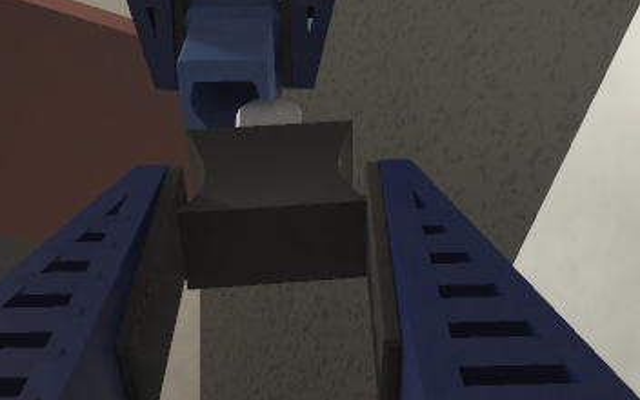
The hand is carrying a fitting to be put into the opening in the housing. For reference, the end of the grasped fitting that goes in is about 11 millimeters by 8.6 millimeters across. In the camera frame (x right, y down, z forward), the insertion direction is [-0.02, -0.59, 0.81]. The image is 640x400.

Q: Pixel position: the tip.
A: (268, 106)

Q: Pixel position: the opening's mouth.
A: (225, 101)

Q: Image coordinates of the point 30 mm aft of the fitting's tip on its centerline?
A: (274, 209)

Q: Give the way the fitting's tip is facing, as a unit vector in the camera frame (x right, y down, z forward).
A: [-0.10, -0.59, 0.80]

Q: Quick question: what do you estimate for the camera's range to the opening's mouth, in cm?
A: 13.2 cm

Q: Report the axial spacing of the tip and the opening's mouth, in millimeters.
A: 3.7 mm

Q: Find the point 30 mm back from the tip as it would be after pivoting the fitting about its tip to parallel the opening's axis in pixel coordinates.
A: (257, 209)

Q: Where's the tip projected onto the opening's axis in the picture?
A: (223, 111)

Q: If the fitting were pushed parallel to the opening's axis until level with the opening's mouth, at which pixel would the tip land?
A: (270, 96)

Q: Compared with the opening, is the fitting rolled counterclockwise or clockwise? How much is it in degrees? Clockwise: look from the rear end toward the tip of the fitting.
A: Counterclockwise, 0.7°

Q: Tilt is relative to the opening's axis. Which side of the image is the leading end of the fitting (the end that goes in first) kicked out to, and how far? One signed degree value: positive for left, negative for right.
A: 4.3°

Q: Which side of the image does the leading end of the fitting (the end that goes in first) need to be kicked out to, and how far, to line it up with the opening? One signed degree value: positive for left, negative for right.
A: -4.3°

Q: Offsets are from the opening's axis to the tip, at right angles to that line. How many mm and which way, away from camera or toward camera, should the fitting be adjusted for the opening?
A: 2.5 mm away from the camera.

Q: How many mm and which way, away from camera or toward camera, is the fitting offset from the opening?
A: 2.5 mm toward the camera.
